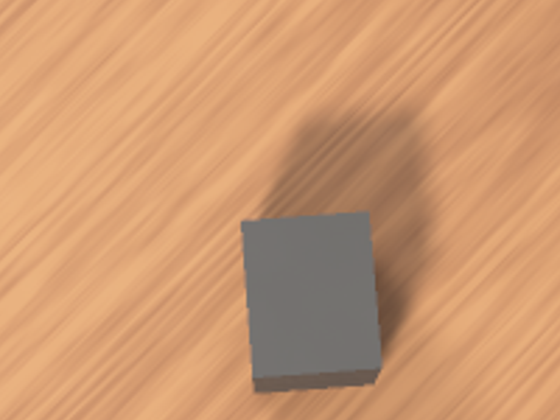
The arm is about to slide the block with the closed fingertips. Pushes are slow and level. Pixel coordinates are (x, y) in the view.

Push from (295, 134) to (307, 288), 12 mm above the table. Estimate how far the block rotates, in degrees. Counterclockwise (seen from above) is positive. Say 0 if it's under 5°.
0
